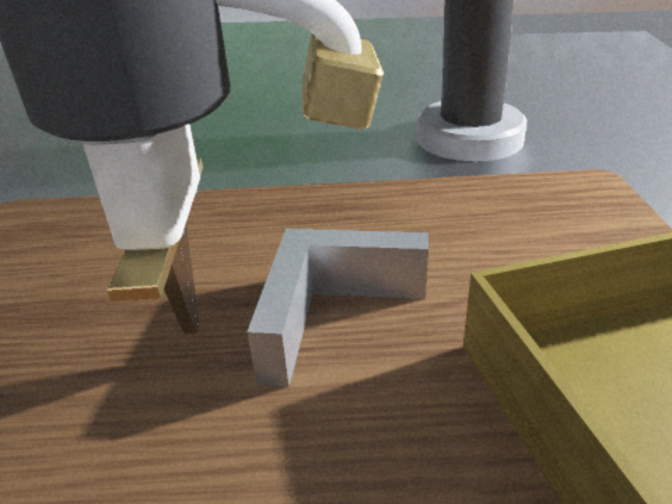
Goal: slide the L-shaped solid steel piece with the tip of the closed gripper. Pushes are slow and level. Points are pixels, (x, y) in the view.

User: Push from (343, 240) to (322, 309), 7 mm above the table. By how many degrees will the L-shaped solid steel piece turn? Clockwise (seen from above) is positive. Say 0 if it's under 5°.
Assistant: 0

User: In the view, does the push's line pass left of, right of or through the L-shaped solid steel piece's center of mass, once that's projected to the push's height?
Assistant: Through it

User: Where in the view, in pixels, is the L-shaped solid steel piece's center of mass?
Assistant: (324, 284)

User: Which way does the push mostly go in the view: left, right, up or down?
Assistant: down
